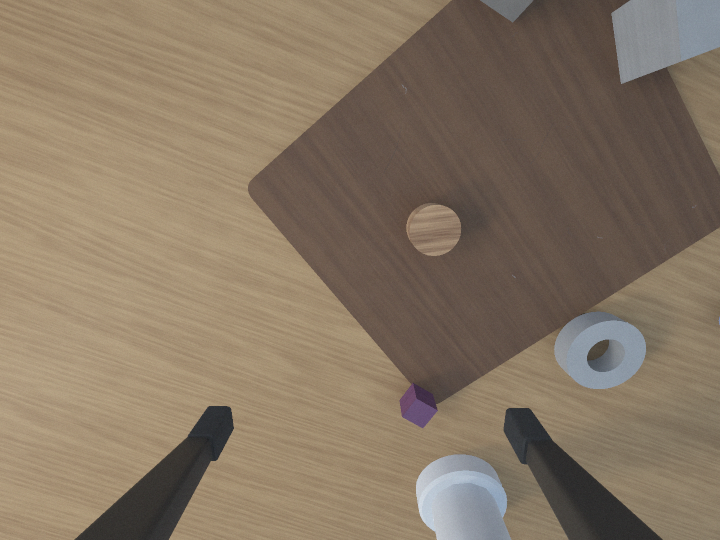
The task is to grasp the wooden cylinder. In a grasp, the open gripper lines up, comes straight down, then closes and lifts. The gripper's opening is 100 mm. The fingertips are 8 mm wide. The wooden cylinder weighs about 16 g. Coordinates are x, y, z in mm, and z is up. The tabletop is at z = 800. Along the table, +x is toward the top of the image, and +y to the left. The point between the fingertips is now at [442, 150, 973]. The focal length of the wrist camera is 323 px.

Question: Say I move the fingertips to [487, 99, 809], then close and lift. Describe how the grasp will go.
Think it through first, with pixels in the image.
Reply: Open fingertips: [368, 231] and [491, 230]
Their height above the table: 9 mm
Way in: clear.
The fingers overlap it by 13 mm from their tips.
Width at the pads: 39 mm
Once gripped, the pads press on it head-on.
Weight: about 16 g
Center of mass: [432, 228], 2 mm horizontally from the middle of where it's gripped
The pads can hold that.
Answer: It's held firmly, and lifts cleanly.

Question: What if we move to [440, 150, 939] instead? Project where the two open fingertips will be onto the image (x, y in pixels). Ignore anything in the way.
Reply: [261, 371] and [474, 372]

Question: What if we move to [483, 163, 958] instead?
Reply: [204, 300] and [467, 300]

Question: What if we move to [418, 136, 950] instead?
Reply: [288, 428] and [508, 430]
